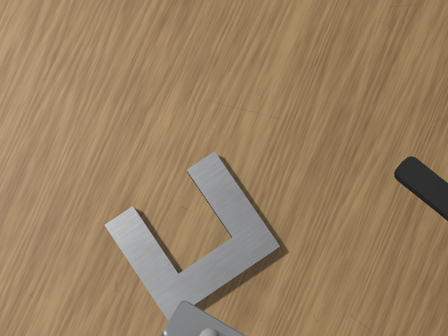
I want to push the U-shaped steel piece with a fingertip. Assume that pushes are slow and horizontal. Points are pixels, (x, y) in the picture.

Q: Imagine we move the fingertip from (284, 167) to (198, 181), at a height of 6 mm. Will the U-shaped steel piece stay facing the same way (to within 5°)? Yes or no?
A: No
